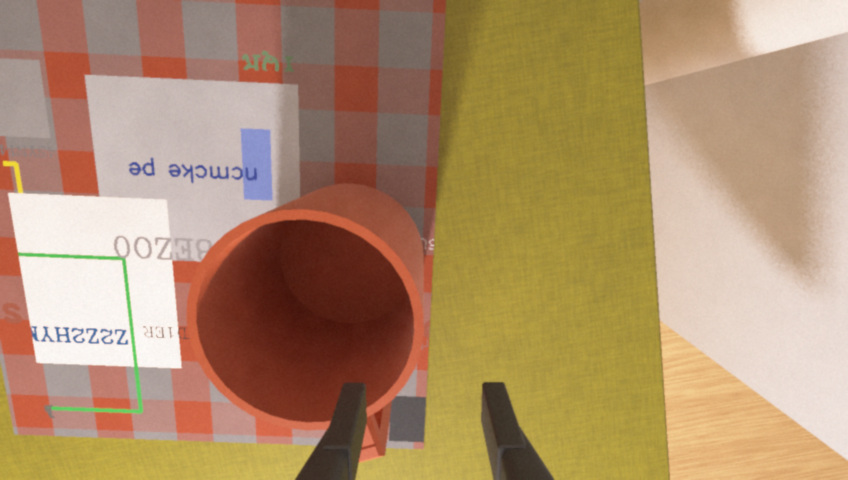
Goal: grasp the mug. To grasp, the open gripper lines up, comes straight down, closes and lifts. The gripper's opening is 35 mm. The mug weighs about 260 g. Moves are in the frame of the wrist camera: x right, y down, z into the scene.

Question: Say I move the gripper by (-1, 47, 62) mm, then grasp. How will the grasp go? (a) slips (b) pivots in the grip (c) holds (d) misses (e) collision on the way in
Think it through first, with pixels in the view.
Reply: Open fingertips: (382, 454) and (459, 454)
Their height above the table: 74 mm
Way in: a finger hits the mug at (365, 458).
Answer: e

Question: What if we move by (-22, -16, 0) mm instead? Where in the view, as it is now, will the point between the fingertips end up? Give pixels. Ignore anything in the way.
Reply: (350, 350)

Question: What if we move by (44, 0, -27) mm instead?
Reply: (606, 444)

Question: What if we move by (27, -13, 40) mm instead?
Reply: (491, 333)

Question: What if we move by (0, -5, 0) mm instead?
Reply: (423, 387)

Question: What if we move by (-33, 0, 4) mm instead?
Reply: (319, 397)

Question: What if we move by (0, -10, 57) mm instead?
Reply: (423, 329)

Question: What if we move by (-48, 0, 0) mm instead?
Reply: (267, 402)

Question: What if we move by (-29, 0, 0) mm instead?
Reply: (329, 402)
